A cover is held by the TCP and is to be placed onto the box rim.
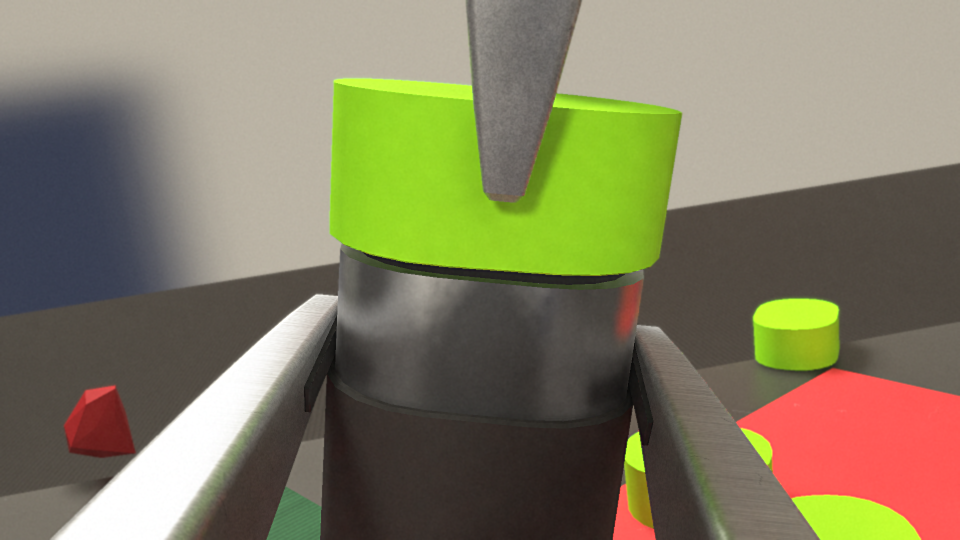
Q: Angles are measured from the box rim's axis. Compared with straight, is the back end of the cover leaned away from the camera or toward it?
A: Toward the camera
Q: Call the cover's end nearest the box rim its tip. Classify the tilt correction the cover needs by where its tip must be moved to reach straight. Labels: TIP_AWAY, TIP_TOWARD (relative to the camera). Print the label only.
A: TIP_TOWARD
